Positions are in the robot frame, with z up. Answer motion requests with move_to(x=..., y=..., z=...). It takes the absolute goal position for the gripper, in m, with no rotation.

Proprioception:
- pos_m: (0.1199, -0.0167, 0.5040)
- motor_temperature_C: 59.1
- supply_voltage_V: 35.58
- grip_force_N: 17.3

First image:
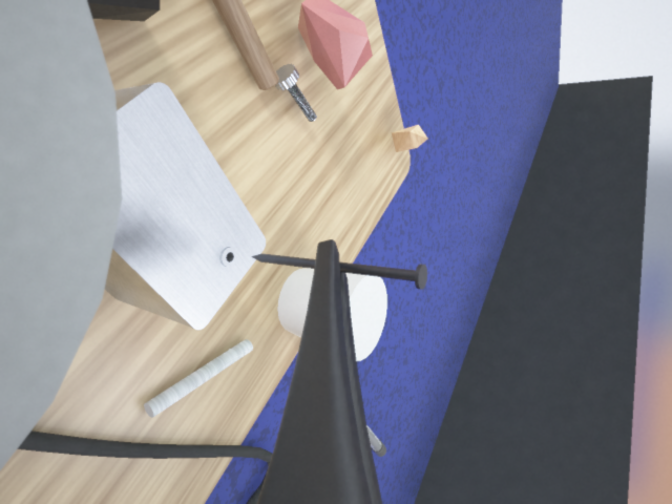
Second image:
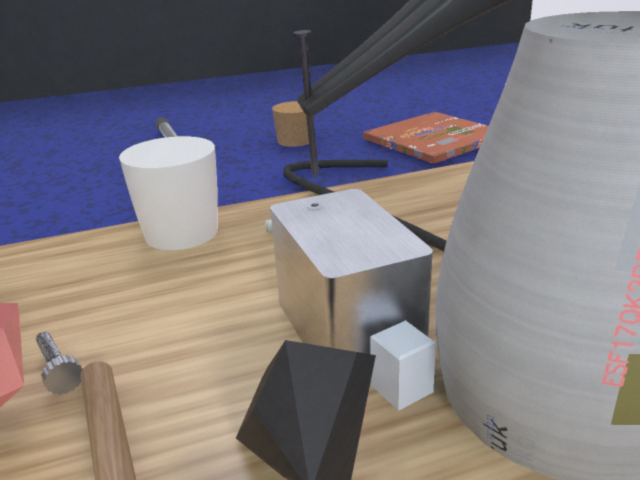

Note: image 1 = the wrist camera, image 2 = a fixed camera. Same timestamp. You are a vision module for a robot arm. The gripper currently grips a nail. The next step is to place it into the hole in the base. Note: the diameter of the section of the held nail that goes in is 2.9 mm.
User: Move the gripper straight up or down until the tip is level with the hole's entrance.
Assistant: move_to(x=0.1199, y=-0.0167, z=0.4912)
